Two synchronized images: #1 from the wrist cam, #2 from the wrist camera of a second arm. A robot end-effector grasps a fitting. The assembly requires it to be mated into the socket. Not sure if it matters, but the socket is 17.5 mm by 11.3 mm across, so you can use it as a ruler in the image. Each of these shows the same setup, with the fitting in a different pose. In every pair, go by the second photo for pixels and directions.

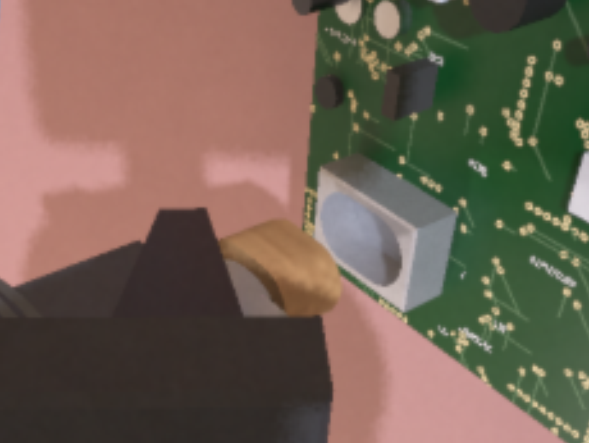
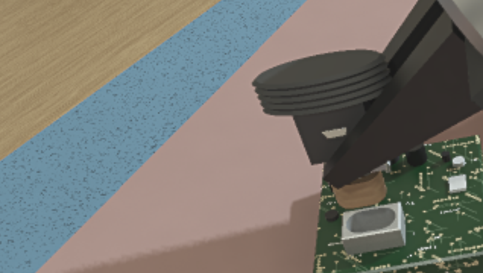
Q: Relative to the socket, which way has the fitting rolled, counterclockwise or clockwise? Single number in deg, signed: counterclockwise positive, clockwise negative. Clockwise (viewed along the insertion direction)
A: 0

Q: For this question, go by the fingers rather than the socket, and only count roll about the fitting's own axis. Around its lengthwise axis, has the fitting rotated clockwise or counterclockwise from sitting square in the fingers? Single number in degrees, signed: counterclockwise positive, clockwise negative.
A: 0

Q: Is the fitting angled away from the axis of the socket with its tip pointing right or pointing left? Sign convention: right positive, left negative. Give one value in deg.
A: 0

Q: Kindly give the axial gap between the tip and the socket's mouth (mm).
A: 10.3 mm

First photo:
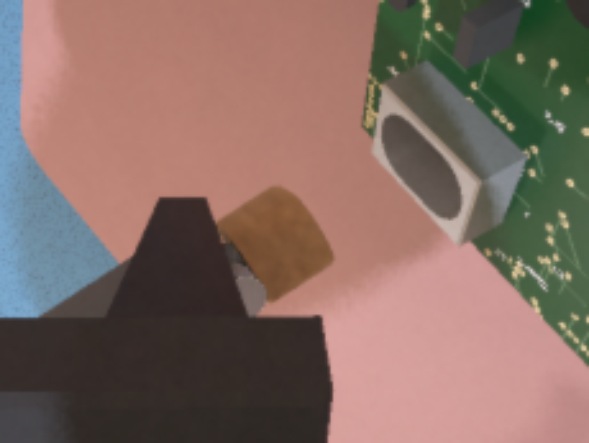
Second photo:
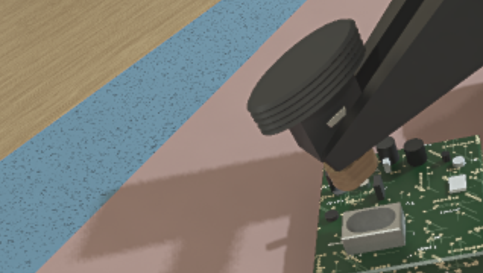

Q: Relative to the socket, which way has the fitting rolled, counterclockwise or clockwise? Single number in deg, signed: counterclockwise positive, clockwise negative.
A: 41

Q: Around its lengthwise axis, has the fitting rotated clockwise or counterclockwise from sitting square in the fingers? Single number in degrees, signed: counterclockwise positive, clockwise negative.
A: 23

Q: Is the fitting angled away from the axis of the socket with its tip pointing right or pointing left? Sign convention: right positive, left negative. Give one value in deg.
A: 5

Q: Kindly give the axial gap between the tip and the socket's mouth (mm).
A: 19.1 mm

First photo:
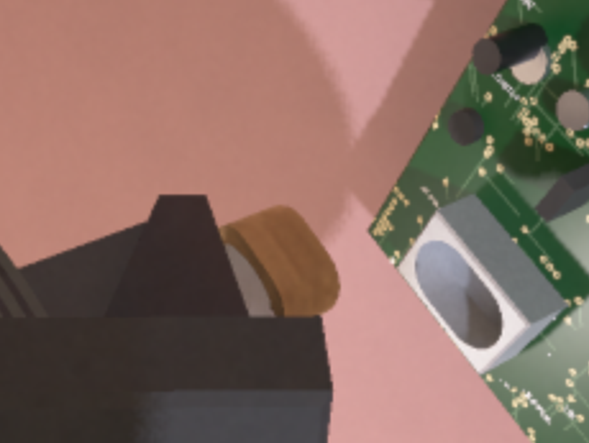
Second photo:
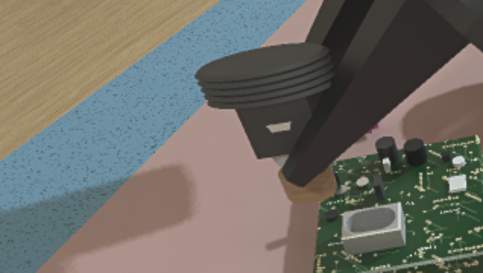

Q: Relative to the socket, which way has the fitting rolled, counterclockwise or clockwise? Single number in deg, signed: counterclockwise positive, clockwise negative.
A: -2

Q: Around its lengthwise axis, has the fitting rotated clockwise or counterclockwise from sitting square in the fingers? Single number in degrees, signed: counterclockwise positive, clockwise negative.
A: -24

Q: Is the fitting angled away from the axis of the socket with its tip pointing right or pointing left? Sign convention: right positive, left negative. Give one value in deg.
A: 0

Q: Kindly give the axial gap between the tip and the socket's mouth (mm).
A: 16.5 mm

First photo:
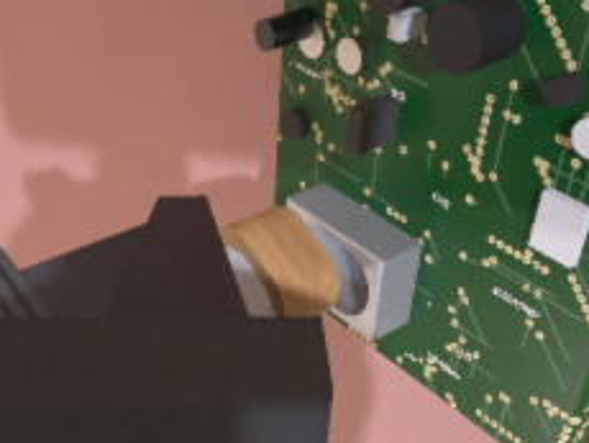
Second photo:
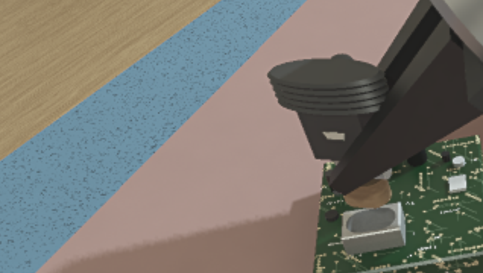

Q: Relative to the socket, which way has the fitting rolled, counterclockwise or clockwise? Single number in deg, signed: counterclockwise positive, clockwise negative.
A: -24

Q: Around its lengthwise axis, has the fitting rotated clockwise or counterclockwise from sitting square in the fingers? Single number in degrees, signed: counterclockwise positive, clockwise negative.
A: -24

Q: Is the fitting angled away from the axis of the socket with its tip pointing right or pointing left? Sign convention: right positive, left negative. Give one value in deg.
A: 1

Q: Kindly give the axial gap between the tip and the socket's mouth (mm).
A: 5.6 mm

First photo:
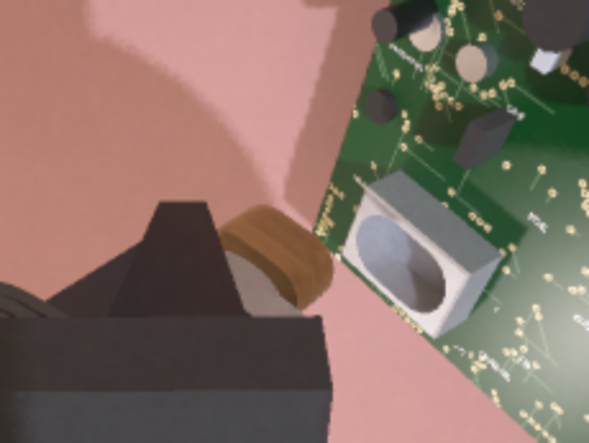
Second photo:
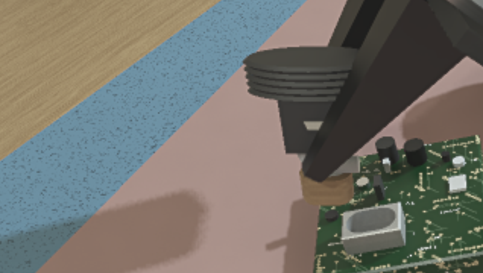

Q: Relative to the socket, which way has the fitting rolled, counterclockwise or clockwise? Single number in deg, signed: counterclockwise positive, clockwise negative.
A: -1

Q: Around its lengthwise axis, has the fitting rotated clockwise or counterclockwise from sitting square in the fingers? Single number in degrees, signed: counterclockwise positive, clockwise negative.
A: -15

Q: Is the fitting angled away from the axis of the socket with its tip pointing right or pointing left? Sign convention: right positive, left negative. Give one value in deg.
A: -12

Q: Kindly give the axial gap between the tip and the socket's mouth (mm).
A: 12.8 mm

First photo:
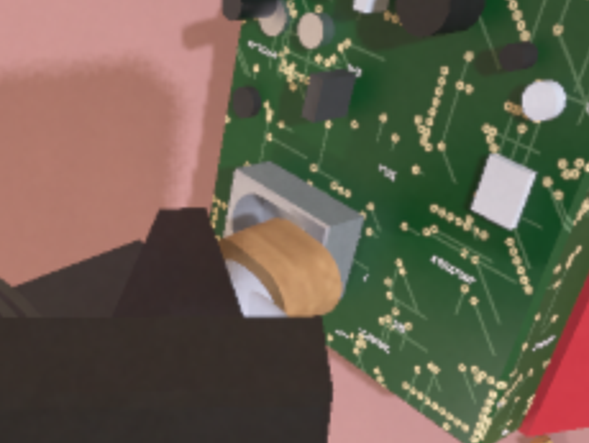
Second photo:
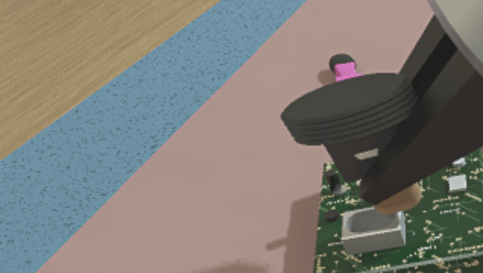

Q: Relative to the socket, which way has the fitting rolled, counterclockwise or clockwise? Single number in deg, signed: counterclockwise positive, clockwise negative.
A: 0

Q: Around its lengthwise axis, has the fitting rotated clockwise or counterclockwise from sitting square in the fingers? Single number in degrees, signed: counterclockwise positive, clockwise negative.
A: 0

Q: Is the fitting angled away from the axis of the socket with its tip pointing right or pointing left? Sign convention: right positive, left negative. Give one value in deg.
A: 8

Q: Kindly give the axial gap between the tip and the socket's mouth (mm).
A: 4.2 mm
